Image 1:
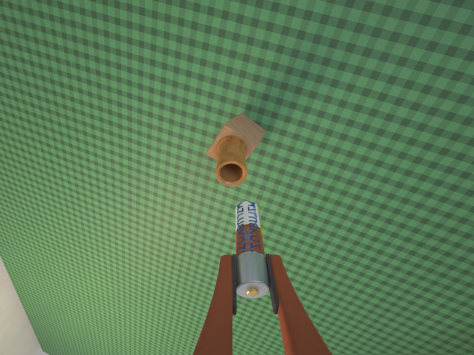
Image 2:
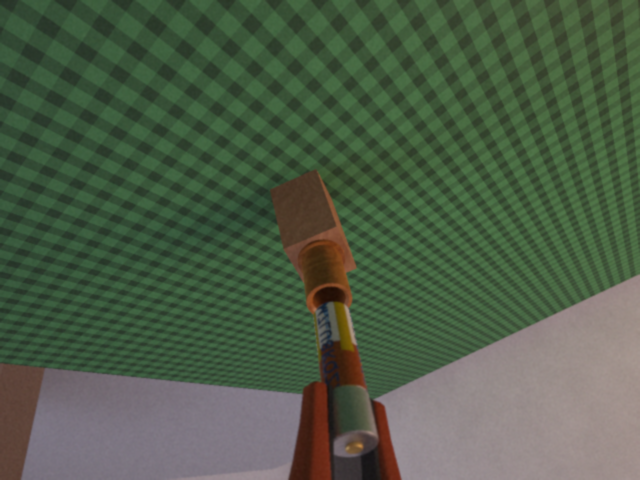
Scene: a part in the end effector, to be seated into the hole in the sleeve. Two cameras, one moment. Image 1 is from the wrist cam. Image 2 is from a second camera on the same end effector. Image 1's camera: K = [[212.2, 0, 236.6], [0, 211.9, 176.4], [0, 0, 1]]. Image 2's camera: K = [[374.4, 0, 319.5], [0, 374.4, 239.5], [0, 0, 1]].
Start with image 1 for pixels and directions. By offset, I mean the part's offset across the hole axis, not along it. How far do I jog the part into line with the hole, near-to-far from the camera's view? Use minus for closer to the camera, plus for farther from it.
-11 mm

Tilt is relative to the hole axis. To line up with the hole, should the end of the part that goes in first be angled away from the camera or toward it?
toward

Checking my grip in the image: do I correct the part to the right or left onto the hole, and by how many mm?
Left, 9 mm

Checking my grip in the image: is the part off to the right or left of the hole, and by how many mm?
Right, 9 mm
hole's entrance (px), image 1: (231, 174)
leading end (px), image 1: (247, 209)
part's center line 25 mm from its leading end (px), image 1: (249, 242)
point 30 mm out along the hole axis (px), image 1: (231, 205)
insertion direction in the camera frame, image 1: [-0.02, -0.60, 0.80]
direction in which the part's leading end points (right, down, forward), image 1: [-0.01, -0.57, 0.82]
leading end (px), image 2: (331, 314)
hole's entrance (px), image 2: (329, 301)
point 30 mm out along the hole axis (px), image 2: (339, 352)
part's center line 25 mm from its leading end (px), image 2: (340, 369)
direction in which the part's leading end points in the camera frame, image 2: [-0.10, -0.57, 0.81]
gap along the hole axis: 23 mm
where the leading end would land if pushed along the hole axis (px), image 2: (324, 277)
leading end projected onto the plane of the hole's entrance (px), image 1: (245, 186)
